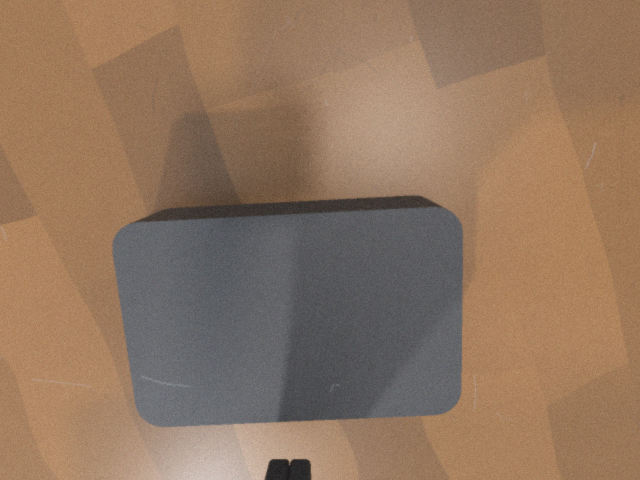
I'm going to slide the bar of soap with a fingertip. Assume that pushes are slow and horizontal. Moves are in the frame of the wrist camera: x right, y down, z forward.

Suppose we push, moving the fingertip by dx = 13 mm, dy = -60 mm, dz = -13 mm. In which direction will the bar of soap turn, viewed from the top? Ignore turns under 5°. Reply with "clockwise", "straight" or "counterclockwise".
counterclockwise
